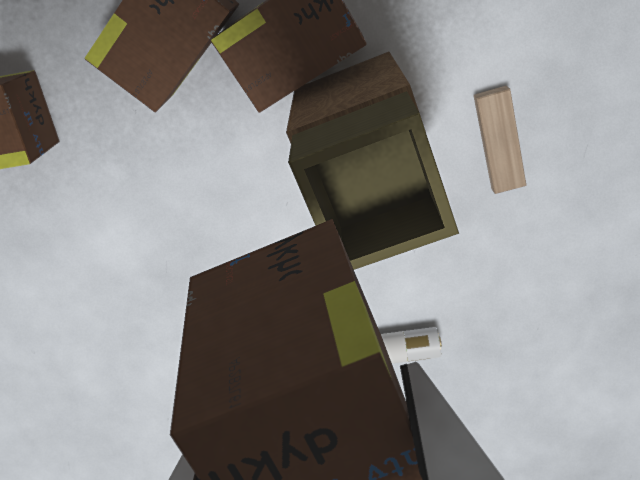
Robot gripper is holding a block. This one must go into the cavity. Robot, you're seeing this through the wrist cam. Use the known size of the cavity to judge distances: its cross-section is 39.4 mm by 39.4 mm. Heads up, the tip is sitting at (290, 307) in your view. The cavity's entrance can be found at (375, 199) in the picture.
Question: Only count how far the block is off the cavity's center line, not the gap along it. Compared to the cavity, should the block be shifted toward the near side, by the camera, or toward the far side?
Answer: Toward the near side, 2.3 mm.

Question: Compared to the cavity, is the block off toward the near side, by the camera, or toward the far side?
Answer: Toward the far side, 2.3 mm.

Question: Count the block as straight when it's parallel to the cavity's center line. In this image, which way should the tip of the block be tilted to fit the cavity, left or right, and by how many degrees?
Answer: Right, 7 degrees

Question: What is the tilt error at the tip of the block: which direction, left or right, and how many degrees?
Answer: Left, 7°

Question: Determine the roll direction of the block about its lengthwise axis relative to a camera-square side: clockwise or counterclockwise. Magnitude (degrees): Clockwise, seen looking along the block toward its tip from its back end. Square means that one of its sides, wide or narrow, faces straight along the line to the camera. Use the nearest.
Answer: counterclockwise, 15 degrees
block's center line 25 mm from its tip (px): (298, 363)
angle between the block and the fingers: 8 degrees
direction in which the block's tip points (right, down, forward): [-0.12, -0.42, 0.90]

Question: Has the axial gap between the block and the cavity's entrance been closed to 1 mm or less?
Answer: no
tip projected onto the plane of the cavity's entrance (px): (298, 209)
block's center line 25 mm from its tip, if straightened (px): (285, 363)
